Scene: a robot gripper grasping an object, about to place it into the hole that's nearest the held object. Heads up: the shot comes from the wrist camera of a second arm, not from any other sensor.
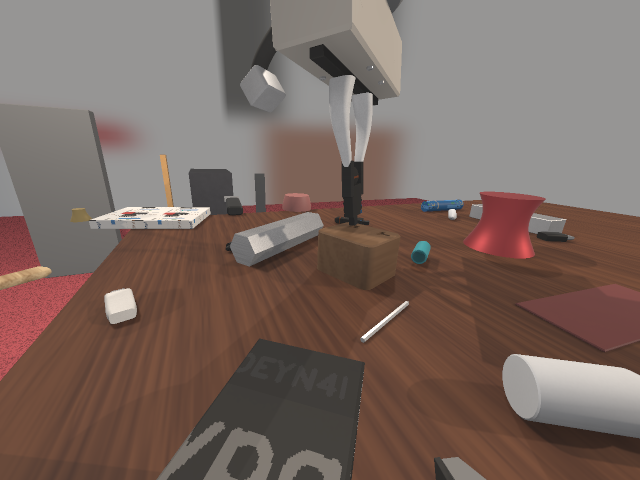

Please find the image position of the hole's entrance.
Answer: [354, 226]

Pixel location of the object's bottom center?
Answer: [353, 224]

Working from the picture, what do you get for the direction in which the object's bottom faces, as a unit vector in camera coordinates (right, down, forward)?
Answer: [0.09, 0.94, 0.34]

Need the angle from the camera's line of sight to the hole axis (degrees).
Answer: 75

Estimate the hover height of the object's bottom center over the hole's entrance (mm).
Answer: 1

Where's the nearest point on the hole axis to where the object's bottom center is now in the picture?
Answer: [354, 225]

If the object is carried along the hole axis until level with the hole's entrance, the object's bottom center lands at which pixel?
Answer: [353, 226]

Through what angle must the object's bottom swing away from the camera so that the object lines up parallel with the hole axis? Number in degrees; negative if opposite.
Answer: -2

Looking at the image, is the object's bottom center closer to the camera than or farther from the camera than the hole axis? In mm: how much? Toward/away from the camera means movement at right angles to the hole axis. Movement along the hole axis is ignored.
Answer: Hard to tell from this view: probably between 9 mm closer and 5 mm farther. A closer look or another angle would help.

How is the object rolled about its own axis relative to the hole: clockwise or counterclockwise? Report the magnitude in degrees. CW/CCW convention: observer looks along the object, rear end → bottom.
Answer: Hard to tell from this view: probably between 4° counterclockwise and 54° counterclockwise. I'd look again from closer, or from another side.

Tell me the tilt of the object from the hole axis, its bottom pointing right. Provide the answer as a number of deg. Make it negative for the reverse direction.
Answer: 7

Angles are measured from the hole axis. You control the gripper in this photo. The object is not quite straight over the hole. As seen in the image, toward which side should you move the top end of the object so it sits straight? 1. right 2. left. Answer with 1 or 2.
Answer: 1
